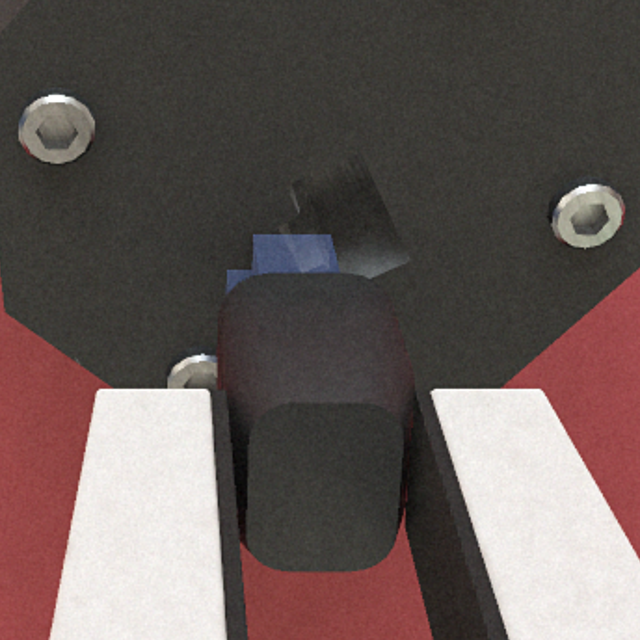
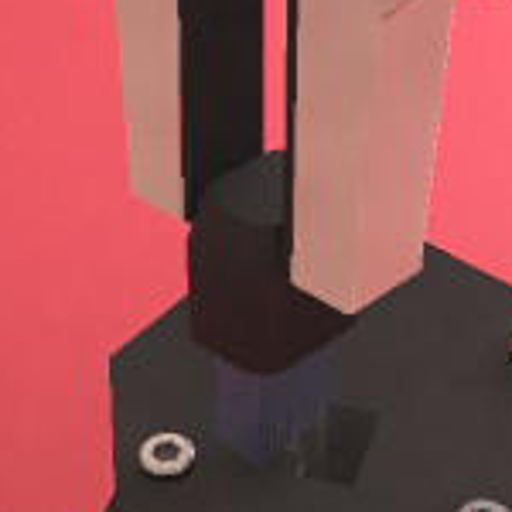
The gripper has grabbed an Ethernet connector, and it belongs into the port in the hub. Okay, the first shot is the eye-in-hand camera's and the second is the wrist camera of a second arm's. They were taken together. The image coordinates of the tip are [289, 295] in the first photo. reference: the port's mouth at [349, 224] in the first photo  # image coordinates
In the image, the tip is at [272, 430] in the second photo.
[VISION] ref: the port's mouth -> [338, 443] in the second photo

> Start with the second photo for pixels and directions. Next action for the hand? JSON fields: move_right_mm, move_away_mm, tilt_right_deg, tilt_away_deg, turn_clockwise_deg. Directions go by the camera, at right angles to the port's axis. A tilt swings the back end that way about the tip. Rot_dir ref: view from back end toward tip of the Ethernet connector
{"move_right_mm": 7.5, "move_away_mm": 0.2, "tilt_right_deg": -2, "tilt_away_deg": -7, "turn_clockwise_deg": -26}
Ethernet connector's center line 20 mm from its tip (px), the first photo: [308, 401]
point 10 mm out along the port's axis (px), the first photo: [368, 282]
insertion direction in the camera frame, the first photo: [-0.06, -0.54, 0.84]
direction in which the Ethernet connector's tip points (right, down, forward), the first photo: [0.00, -0.44, 0.90]
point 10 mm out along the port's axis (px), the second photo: [338, 383]
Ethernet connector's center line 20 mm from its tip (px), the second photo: [274, 288]
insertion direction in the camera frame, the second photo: [0.00, 0.71, 0.70]
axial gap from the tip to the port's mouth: 2.8 mm
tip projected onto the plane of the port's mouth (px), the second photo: [273, 446]
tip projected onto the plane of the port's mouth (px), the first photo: [285, 278]
